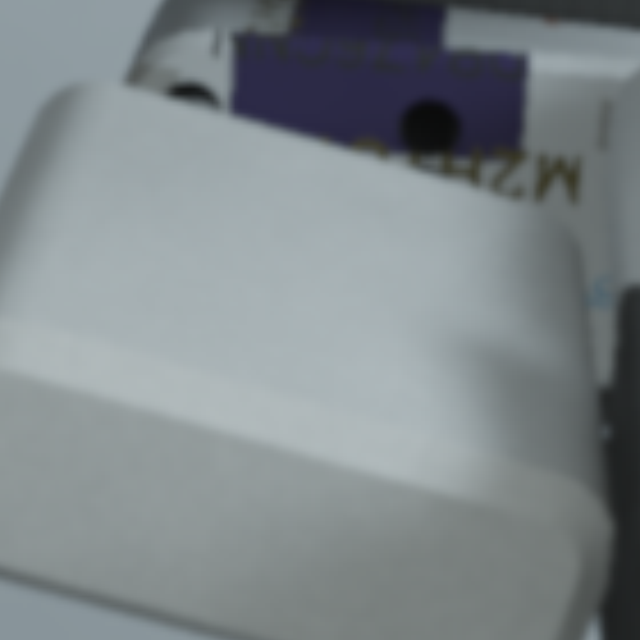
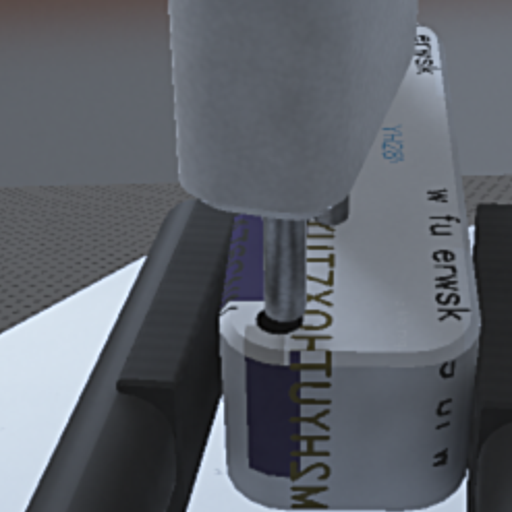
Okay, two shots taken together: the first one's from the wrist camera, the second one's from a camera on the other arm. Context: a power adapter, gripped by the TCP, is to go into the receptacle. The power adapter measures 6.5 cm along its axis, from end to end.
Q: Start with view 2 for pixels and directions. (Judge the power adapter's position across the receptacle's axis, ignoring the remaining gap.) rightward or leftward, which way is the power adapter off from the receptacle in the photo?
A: rightward
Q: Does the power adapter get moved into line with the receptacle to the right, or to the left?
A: left
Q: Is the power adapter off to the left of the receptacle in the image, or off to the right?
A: It's off to the right.
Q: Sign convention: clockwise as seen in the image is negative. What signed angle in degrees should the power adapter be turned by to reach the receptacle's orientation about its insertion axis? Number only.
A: 13.4
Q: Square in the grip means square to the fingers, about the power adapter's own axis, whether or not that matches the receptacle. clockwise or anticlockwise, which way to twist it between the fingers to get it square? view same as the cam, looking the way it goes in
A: anticlockwise
